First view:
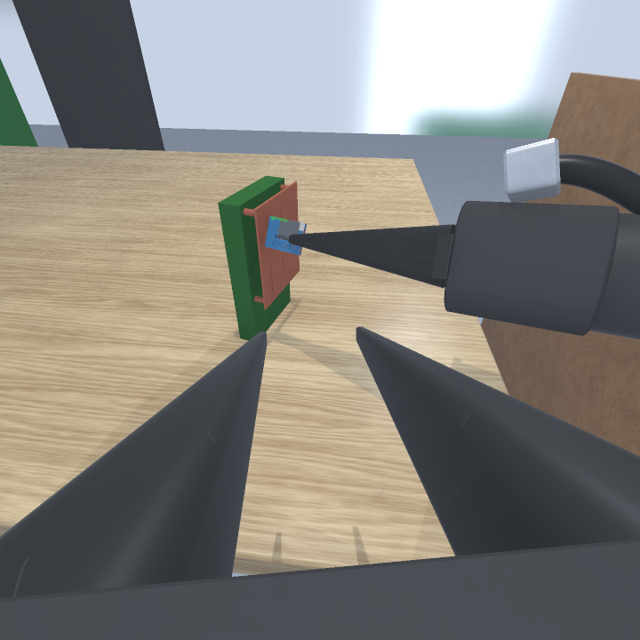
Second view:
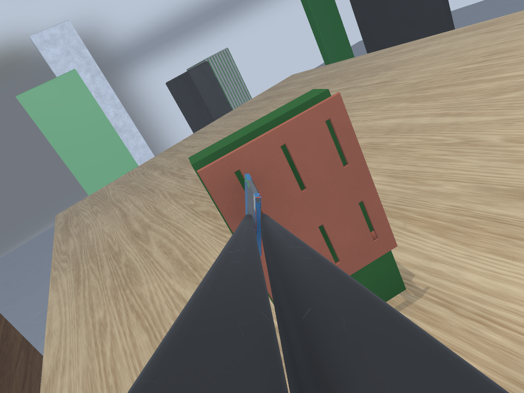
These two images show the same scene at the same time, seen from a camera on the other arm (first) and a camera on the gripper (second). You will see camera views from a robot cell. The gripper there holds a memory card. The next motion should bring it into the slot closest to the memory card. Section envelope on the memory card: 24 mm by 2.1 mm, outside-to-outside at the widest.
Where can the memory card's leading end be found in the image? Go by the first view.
[267, 231]
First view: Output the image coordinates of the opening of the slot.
[267, 228]
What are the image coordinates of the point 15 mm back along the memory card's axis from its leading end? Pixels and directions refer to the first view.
[284, 235]
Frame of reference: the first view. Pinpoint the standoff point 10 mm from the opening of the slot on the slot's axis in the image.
[279, 230]
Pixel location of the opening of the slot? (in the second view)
[249, 194]
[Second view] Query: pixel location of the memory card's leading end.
[247, 199]
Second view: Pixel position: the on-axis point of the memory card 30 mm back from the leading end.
[257, 225]
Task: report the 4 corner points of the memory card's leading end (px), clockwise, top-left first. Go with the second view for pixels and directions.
[244, 173], [249, 173], [250, 223], [245, 223]
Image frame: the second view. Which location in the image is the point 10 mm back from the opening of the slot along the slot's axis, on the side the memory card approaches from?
[254, 200]
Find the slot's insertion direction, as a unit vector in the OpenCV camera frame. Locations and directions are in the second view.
[-0.27, -0.28, 0.92]
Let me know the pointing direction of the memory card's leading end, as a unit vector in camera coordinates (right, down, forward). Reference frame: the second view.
[-0.17, -0.33, 0.93]
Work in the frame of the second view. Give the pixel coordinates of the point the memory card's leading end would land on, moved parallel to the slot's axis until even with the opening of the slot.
[246, 198]
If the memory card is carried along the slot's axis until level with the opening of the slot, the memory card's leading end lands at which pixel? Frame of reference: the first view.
[266, 231]
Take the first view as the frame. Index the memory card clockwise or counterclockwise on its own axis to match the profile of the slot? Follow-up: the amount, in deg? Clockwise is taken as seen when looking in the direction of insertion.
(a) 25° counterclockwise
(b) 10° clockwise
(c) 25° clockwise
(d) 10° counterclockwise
a
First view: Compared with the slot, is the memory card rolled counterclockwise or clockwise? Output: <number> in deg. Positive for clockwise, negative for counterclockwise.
+25
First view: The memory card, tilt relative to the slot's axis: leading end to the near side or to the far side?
far side
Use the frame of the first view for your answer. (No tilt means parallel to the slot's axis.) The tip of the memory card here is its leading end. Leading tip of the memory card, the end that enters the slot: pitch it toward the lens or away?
Toward the lens
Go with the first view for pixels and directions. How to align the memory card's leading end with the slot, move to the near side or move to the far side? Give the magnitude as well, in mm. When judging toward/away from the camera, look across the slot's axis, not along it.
far side, 1.1 mm
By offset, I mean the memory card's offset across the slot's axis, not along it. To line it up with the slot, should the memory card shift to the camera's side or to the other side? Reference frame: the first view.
the other side
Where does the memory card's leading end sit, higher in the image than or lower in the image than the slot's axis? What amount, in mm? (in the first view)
lower, 2.0 mm
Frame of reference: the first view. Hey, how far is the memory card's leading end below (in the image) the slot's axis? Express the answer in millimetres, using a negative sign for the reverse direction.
+2.0
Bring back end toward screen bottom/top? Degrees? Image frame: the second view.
Toward screen top, 3°
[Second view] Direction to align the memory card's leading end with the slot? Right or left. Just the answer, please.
right
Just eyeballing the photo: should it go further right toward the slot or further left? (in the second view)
It should go further right.
